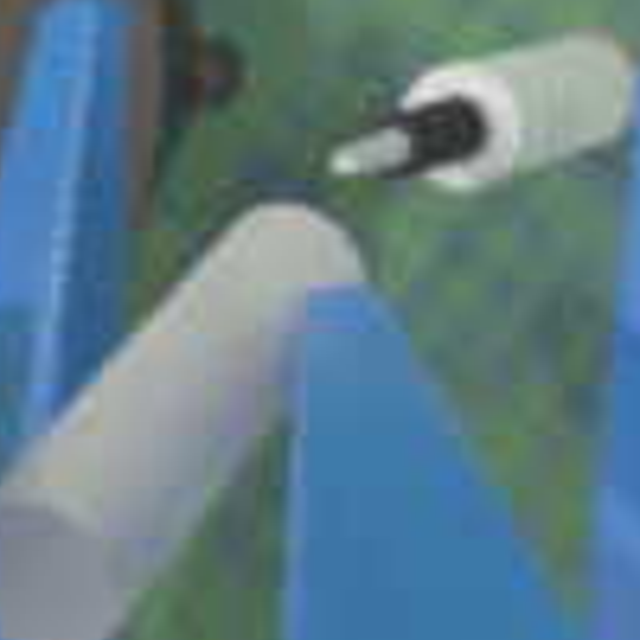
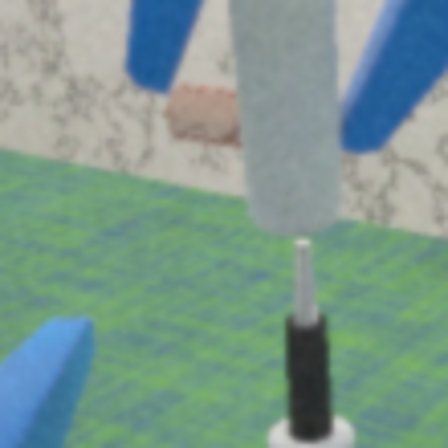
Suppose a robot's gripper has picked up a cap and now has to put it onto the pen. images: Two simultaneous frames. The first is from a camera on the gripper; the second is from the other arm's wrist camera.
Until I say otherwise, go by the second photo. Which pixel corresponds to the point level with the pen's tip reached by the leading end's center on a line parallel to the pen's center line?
(298, 264)
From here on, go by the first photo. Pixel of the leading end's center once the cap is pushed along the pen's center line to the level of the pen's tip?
(333, 254)
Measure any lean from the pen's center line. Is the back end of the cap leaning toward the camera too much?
No
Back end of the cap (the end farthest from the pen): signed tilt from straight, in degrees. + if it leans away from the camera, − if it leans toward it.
9°
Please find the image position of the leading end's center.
(296, 269)
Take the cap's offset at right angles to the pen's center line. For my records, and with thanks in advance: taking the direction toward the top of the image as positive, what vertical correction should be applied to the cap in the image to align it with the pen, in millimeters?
+6.6 mm
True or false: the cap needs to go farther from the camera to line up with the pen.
False
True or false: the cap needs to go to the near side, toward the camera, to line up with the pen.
True
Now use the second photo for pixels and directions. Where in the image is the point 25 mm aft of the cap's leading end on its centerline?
(283, 29)
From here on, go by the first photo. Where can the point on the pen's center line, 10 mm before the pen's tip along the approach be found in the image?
(293, 177)
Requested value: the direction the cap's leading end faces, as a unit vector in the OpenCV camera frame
[0.33, -0.36, 0.87]
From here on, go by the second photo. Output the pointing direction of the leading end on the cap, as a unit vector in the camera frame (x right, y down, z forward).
[-0.01, 0.81, 0.58]
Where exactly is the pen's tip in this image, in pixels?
(303, 242)
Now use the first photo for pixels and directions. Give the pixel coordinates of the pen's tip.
(343, 162)
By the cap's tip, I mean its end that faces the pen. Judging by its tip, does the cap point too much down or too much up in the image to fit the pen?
up
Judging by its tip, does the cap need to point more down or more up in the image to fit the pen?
down
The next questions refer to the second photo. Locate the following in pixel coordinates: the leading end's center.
(296, 207)
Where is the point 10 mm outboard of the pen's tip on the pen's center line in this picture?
(300, 167)
